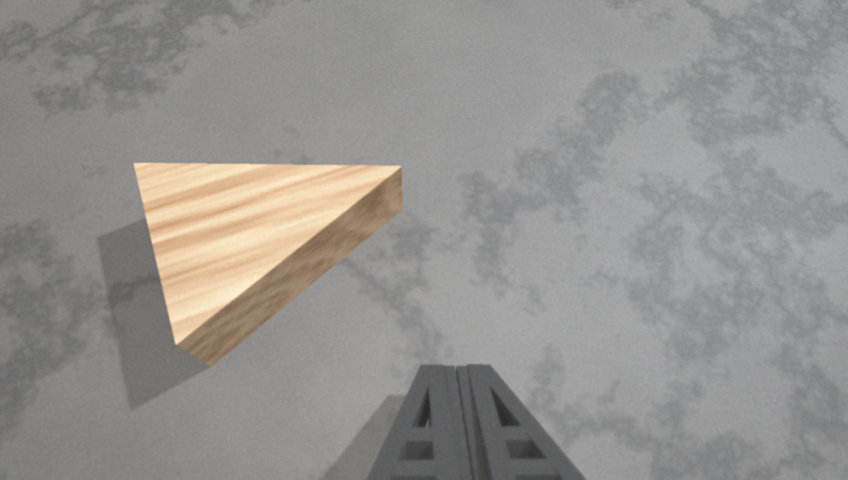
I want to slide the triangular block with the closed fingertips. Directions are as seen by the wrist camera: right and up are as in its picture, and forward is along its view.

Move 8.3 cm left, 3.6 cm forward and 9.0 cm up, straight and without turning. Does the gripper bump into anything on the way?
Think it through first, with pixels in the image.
Path of the gripper's tip: (455, 378) to (136, 7)
Height above the table: 0.8 cm to 0.8 cm
After 3.3 cm, a finger hits the triangular block at (323, 249).
Answer: Yes.
